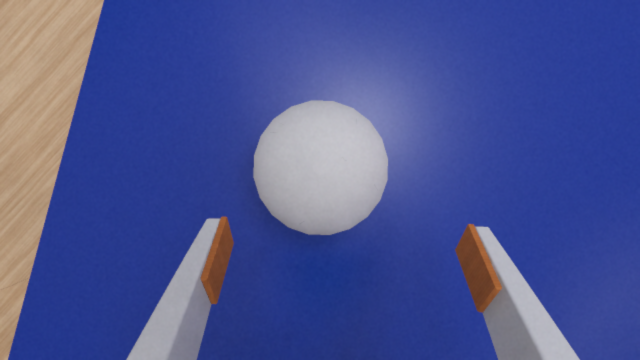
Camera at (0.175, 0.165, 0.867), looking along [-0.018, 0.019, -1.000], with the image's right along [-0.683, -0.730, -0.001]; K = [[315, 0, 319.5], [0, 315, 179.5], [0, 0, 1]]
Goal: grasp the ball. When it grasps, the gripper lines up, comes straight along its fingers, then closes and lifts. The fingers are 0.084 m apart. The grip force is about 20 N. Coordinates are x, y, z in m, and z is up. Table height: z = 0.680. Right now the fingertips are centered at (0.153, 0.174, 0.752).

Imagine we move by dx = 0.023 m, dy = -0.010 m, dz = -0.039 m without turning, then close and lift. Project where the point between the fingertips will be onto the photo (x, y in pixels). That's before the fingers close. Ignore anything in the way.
(321, 169)

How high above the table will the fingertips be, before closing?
0.034 m

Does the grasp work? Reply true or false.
true
